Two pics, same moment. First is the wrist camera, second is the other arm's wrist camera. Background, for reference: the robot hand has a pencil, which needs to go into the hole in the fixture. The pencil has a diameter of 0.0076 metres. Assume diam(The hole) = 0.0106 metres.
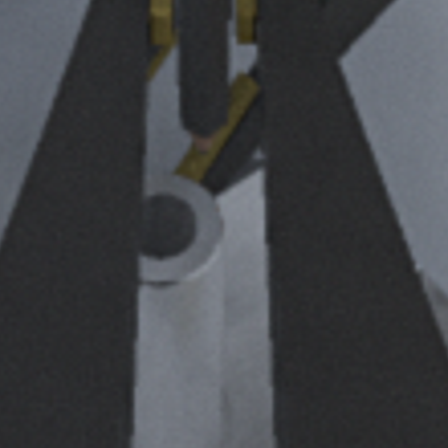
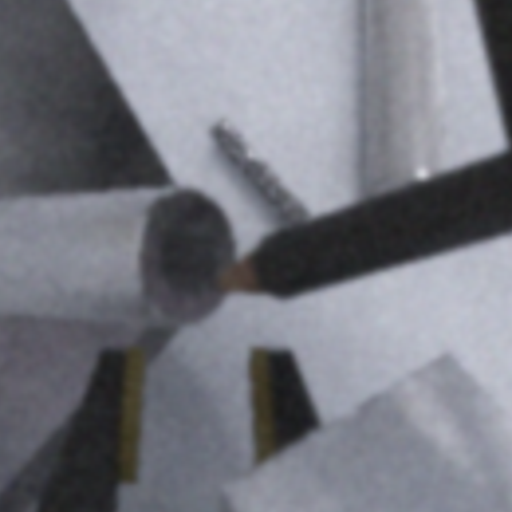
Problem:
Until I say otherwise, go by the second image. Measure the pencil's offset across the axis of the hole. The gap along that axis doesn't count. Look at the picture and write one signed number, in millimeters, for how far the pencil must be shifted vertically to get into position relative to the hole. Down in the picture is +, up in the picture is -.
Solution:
-3.9 mm

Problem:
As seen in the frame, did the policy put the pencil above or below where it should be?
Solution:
Below

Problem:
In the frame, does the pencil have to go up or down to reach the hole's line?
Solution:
It has to go up in the frame.

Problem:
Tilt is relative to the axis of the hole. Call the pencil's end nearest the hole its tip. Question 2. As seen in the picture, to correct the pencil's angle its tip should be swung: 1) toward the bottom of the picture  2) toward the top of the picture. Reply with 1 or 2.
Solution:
2

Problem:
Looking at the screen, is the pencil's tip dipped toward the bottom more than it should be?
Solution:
Yes

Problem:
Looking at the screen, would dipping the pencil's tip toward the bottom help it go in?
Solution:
No

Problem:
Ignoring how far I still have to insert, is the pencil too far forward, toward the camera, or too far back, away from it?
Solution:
It's too far forward.
